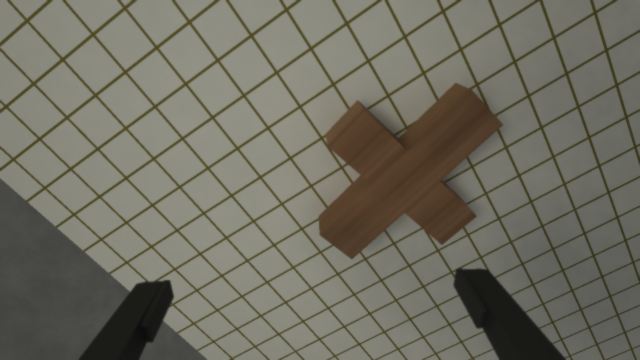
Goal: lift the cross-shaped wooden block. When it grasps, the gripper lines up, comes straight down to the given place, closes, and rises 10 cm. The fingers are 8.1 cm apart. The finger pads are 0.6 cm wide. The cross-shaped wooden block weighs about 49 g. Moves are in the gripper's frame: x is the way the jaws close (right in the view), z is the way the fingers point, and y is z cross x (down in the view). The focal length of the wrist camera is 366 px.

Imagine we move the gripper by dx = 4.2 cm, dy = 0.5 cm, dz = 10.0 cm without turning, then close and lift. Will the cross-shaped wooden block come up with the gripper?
Yes

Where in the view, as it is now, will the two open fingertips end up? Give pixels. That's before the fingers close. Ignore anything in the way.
(313, 167) and (461, 162)
